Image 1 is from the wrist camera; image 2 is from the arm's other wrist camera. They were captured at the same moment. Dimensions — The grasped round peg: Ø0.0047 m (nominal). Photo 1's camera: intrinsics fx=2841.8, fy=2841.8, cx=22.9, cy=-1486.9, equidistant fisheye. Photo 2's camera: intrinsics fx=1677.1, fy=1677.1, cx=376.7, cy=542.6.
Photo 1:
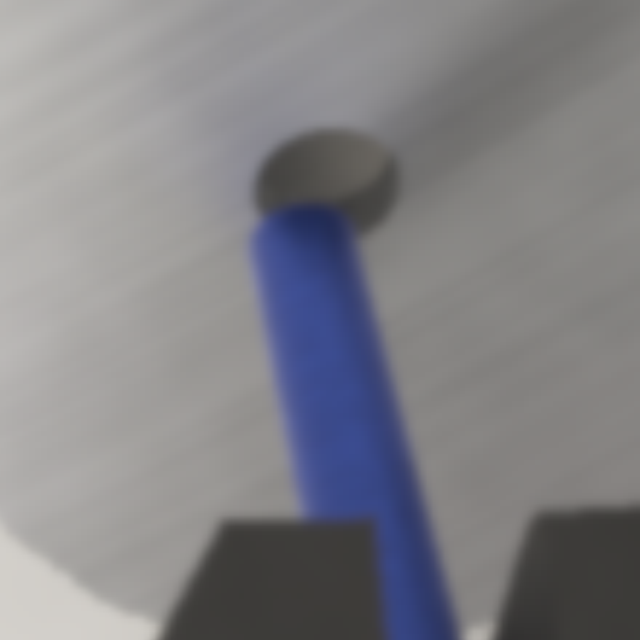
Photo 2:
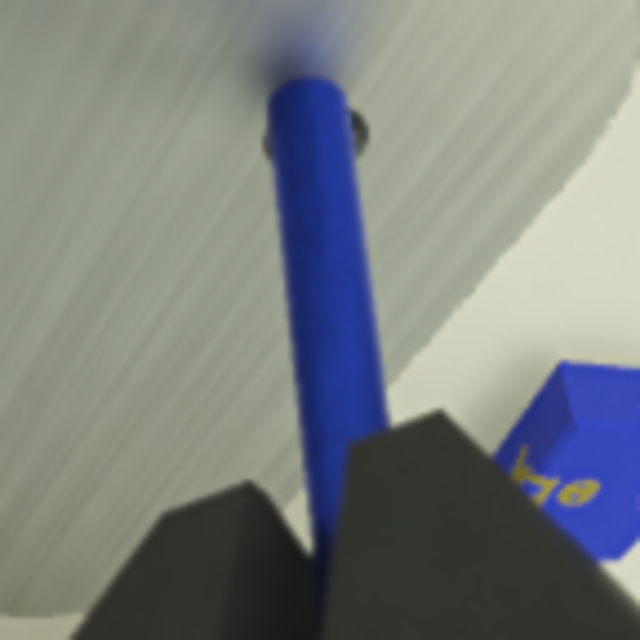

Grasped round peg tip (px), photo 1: (302, 246)
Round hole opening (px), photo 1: (327, 187)
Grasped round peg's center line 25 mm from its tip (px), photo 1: (388, 616)
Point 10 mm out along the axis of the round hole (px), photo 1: (349, 318)
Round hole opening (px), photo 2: (315, 140)
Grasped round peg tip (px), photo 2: (307, 107)
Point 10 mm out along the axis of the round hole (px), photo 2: (339, 274)
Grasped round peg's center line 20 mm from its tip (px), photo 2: (341, 399)
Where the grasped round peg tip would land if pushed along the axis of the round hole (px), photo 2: (306, 103)
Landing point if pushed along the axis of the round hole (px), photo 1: (302, 243)
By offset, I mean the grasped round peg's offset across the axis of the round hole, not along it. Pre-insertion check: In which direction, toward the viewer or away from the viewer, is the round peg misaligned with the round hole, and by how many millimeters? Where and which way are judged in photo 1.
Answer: Away from the viewer, 2.8 mm
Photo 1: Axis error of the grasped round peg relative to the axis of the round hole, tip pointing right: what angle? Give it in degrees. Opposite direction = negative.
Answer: -2.4
